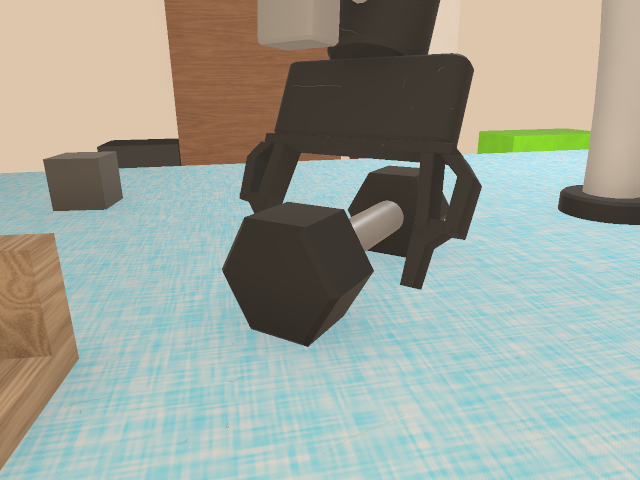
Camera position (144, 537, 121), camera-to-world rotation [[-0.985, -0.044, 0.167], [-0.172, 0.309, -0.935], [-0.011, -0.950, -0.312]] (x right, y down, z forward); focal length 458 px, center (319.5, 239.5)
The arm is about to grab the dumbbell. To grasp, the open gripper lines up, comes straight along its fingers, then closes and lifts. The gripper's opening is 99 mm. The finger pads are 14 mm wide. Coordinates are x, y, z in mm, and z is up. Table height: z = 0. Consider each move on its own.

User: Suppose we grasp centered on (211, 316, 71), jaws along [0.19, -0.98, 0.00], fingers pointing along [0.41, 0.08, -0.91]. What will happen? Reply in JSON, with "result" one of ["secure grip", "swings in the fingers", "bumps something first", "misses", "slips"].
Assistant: {"result": "misses"}

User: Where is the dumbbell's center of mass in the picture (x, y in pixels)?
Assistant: (358, 234)

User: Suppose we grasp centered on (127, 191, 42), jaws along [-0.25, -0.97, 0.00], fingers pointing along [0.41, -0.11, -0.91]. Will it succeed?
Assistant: No
